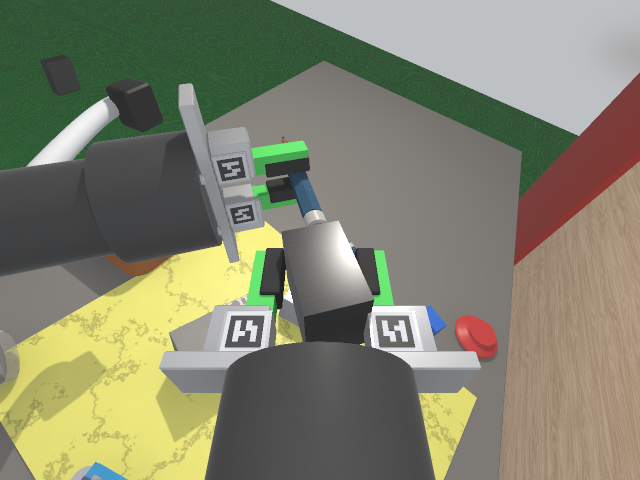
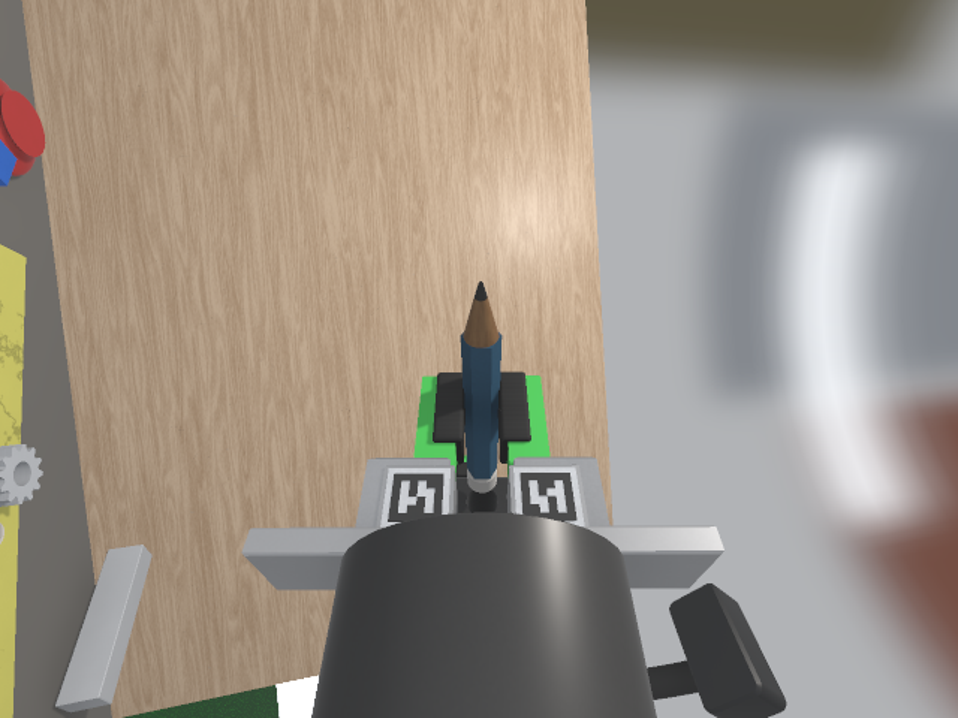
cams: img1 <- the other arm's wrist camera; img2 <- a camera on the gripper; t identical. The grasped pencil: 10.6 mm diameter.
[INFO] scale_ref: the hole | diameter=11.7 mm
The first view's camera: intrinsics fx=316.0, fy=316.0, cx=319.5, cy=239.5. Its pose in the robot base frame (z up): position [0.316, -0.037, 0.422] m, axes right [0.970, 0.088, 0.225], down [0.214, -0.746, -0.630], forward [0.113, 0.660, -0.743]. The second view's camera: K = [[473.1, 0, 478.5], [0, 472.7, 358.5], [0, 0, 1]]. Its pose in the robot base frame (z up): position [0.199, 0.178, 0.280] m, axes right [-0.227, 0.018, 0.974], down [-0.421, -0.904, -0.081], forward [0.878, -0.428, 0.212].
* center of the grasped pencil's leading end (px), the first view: [317, 229]
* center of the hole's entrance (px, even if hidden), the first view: [313, 242]
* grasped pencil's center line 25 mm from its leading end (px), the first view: [305, 196]
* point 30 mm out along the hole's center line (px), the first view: [298, 200]
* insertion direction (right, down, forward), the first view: [0.26, 0.71, -0.66]
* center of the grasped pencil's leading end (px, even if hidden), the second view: [482, 480]
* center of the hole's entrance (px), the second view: [482, 501]
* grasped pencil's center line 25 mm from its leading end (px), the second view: [481, 441]
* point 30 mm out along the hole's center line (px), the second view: [482, 456]
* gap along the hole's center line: 7.5 mm
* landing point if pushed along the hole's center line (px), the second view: [482, 491]
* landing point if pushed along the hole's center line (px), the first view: [322, 240]

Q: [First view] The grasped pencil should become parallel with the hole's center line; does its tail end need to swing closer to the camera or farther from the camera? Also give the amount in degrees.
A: 0.0°

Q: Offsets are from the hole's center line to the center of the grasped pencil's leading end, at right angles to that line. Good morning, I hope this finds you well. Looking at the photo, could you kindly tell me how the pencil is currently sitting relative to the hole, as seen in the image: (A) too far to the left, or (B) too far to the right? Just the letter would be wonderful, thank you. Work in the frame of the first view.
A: B

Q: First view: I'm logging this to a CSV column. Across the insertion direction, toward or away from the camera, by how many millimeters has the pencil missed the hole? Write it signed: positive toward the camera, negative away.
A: -1.0

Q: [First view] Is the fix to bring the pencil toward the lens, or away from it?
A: Toward the lens, 1.0 mm.

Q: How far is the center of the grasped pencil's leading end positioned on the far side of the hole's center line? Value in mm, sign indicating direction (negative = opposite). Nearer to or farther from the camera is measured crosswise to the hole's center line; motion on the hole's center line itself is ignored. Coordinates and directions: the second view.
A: 4.1

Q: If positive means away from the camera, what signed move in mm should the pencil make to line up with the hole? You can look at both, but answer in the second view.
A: -4.1 mm
